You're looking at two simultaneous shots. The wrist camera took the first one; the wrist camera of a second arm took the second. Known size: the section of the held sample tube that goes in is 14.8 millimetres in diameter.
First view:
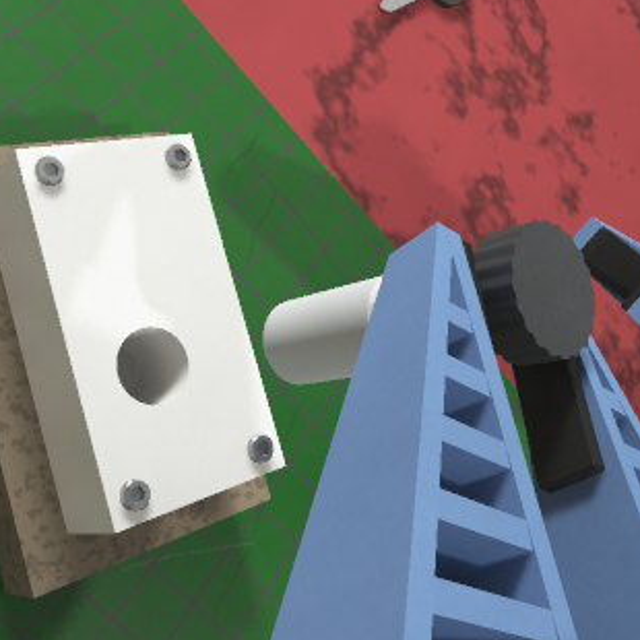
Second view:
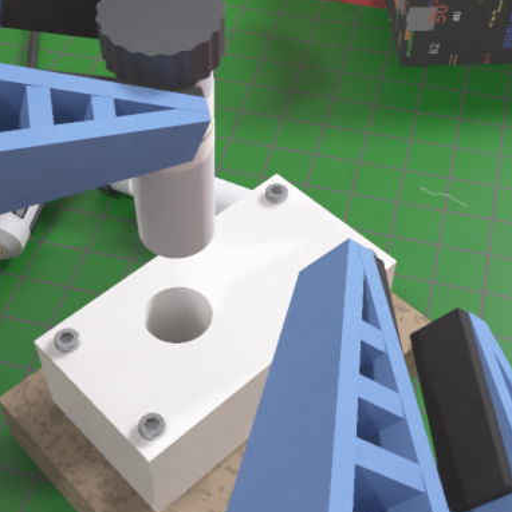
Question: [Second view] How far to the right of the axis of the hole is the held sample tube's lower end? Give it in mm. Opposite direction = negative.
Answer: +1.4
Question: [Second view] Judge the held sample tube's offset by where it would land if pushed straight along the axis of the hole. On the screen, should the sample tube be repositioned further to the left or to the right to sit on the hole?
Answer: It should be repositioned further to the left.
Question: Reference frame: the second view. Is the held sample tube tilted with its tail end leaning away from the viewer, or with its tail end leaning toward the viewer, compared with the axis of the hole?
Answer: toward
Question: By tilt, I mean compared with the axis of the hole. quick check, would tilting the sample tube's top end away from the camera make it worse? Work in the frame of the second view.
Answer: no
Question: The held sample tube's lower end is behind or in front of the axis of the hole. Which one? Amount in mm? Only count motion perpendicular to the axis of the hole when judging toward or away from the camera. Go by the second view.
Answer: 8.6 mm in front
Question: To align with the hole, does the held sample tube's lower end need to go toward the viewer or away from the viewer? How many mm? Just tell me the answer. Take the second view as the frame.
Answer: 8.6 mm away
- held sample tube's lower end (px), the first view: [293, 343]
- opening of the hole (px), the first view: [153, 365]
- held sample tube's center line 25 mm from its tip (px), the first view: [394, 321]
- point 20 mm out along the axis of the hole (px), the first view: [198, 349]
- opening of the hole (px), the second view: [177, 314]
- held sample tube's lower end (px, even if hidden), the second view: [177, 229]
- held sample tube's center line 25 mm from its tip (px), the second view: [170, 144]
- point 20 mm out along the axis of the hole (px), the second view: [173, 260]
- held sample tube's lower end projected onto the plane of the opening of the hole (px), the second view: [186, 344]
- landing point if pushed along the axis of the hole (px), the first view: [190, 375]
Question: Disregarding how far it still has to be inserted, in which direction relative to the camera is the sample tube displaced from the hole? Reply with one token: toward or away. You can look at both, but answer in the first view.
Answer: away
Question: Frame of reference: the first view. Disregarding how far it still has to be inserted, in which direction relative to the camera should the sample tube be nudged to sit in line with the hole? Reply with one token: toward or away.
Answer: toward
